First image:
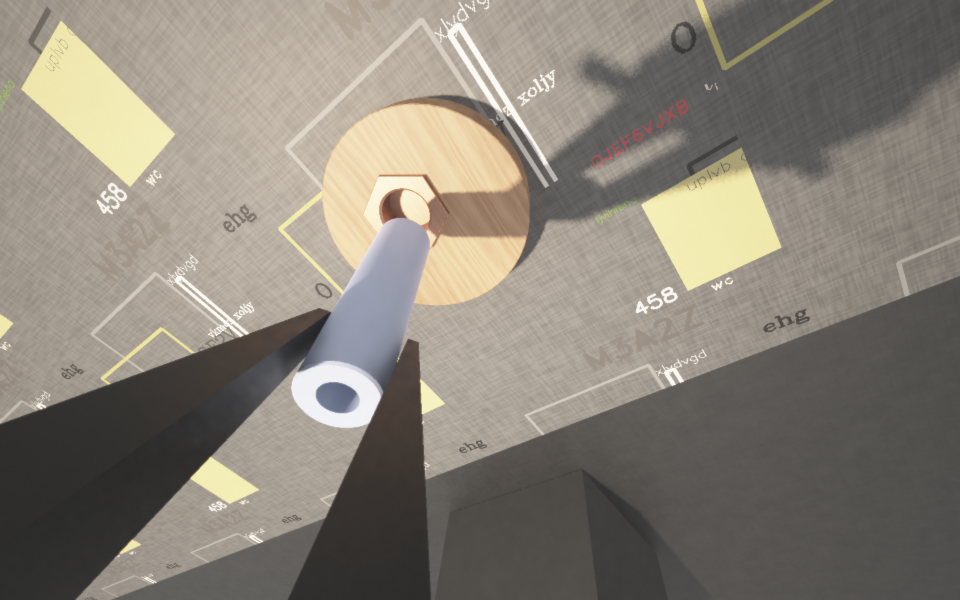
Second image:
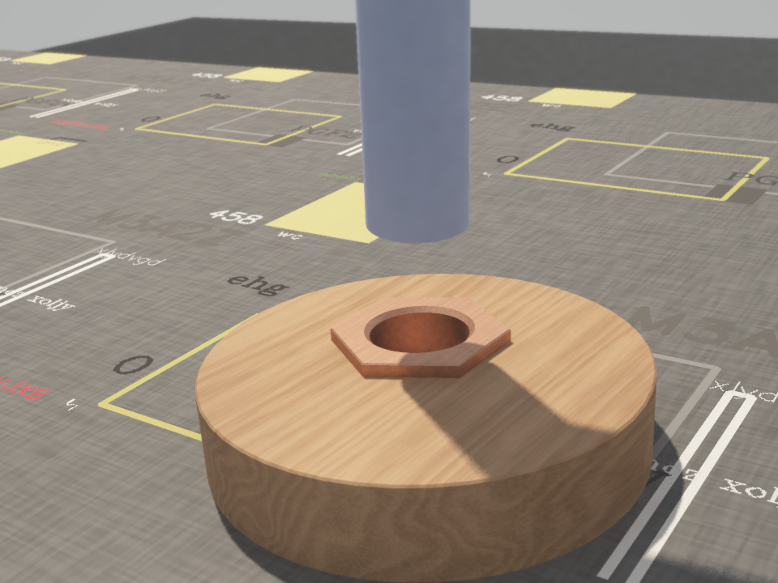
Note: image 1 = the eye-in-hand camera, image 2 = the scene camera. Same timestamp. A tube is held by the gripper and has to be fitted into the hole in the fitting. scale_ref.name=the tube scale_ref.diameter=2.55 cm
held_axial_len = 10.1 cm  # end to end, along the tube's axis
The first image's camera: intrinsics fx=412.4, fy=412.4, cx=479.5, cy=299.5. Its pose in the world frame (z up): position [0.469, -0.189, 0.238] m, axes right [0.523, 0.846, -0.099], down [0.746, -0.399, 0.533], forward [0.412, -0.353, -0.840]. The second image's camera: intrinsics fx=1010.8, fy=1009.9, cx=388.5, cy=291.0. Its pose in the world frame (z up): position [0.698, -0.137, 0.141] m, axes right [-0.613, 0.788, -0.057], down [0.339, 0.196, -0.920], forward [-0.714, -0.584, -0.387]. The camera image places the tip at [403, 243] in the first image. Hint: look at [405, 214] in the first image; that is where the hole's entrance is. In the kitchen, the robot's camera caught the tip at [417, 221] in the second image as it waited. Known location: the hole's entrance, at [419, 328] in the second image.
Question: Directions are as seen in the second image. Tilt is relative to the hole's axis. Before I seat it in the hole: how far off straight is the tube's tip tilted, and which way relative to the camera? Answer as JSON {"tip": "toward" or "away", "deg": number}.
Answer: {"tip": "away", "deg": 4}
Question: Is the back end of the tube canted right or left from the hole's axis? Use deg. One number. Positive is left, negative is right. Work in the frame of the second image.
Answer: -1
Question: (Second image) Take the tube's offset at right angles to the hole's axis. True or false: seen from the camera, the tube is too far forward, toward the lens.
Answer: True
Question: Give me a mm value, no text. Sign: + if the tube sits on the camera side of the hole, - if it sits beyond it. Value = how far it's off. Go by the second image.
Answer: 7.6
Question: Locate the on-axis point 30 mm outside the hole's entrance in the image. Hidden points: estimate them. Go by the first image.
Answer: [389, 236]
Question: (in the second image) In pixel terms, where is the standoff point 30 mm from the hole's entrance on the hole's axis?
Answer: [413, 220]
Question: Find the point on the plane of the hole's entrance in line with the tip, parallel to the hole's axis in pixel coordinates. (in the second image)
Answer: [423, 340]
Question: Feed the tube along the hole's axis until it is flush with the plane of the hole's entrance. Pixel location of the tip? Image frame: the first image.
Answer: [418, 218]
